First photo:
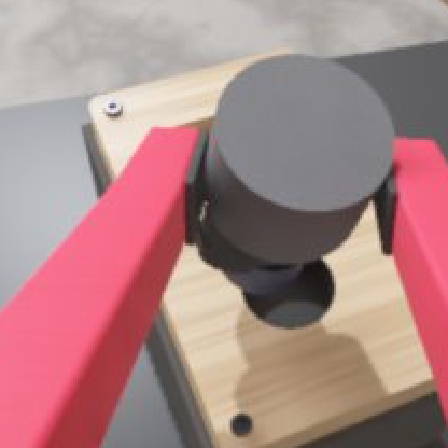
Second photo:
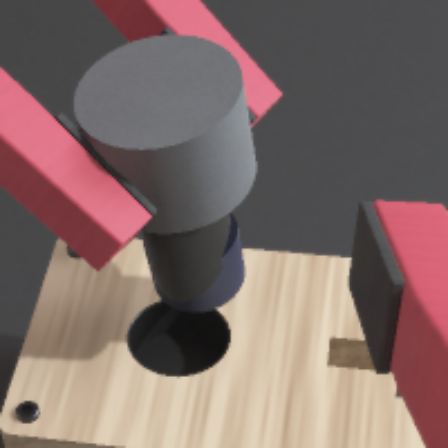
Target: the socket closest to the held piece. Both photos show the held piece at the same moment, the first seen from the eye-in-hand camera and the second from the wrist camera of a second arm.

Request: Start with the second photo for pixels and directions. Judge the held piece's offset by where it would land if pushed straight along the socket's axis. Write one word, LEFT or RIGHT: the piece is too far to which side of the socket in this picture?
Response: RIGHT
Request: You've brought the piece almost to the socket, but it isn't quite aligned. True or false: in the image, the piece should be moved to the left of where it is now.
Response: True
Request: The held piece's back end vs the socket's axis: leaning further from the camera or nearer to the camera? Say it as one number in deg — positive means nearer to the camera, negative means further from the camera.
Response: 2
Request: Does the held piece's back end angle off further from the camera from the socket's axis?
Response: No
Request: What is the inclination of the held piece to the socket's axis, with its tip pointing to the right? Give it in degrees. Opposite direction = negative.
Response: 7
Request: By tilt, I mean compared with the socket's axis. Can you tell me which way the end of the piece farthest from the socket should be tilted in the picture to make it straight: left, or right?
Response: Right
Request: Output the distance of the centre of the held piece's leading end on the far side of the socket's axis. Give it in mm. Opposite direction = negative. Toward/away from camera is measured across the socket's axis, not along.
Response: 6
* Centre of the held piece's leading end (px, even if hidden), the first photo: x=259, y=255
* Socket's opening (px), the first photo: x=288, y=285
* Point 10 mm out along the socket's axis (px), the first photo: x=292, y=264
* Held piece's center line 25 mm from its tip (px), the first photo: x=279, y=202
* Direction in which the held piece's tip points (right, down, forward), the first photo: [-0.19, 0.41, 0.89]
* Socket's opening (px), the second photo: x=178, y=336
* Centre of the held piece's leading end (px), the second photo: x=200, y=278
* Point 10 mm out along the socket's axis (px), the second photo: x=177, y=304
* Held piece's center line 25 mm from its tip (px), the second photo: x=180, y=194
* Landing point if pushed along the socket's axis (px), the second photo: x=201, y=315
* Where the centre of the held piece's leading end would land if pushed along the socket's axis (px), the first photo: x=256, y=279
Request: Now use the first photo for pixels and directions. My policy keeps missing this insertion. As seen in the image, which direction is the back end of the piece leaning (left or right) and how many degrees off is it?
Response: Right, 6 degrees
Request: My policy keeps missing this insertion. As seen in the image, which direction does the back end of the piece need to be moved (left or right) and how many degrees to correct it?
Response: Left, 6 degrees
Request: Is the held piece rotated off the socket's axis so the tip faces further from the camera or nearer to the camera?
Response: Further
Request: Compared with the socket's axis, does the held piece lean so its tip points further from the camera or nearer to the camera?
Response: Further
